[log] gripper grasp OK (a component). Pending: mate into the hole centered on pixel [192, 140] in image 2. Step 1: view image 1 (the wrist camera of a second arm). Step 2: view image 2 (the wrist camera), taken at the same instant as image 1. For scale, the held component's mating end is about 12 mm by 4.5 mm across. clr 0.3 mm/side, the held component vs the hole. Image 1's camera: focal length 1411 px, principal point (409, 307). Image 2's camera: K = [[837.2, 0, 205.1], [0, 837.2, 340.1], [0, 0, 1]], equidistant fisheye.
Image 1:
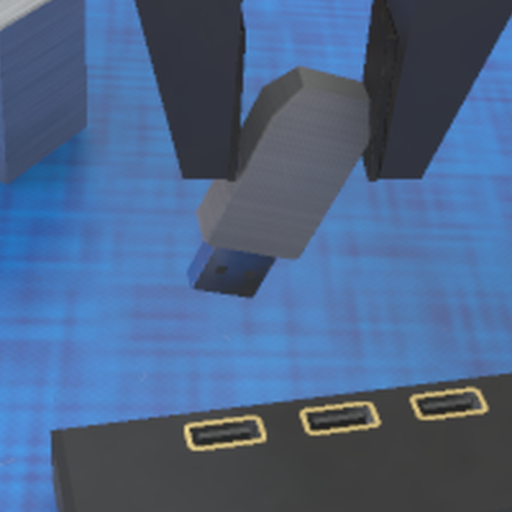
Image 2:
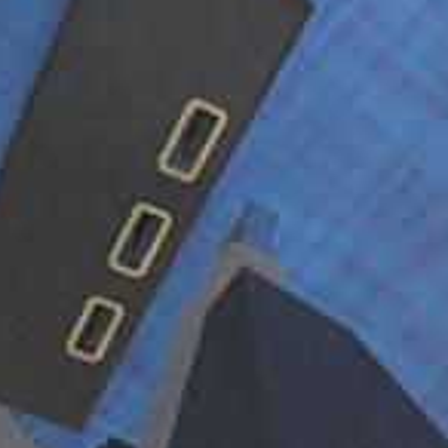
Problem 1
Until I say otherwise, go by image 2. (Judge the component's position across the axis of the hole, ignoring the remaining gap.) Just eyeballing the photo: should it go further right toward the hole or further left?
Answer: It should go further left.

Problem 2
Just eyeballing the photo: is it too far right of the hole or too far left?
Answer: It's too far right.

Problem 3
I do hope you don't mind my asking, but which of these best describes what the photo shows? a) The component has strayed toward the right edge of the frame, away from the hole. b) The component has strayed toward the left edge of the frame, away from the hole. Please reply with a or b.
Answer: a

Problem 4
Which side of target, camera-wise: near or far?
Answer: Far.

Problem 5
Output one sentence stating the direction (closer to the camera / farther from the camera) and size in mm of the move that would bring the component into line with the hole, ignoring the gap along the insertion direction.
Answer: Move it 4 mm closer to the camera.

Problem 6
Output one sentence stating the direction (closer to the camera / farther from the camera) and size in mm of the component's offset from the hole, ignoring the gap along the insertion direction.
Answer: The component is 4 mm farther from the camera.

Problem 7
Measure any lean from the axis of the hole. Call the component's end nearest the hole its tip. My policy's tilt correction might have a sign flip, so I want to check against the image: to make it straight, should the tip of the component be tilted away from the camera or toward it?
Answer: The tip should be tilted away from the camera.

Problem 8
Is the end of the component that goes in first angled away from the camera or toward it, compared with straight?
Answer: toward

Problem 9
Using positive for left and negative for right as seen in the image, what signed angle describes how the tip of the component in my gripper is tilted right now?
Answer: -15°

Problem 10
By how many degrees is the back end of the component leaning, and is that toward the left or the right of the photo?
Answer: 15°, toward the left.

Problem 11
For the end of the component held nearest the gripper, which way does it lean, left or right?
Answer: left

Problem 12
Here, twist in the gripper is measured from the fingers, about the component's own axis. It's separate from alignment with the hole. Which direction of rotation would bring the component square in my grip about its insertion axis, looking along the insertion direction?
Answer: Clockwise

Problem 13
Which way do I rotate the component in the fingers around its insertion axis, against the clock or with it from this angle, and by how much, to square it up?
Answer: With the clock, 8°

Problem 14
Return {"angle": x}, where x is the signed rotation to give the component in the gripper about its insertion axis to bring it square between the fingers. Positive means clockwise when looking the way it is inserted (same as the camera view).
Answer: {"angle": 8}
